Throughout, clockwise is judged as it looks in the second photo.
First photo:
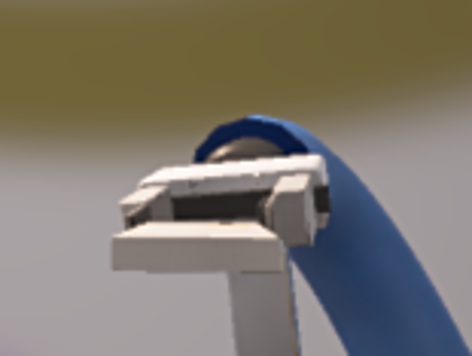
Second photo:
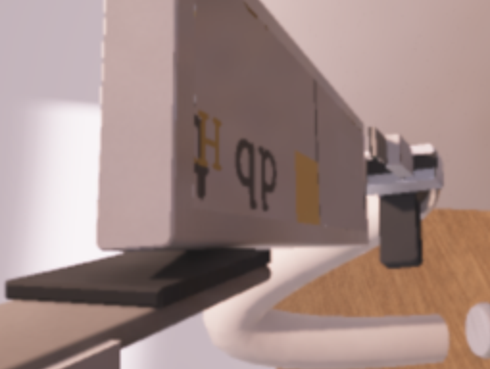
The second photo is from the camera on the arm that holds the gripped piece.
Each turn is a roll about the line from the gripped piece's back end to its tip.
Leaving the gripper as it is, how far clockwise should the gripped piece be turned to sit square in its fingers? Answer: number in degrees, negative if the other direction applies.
+4.0
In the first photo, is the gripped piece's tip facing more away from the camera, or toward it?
Toward
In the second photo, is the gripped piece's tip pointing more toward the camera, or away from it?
Away
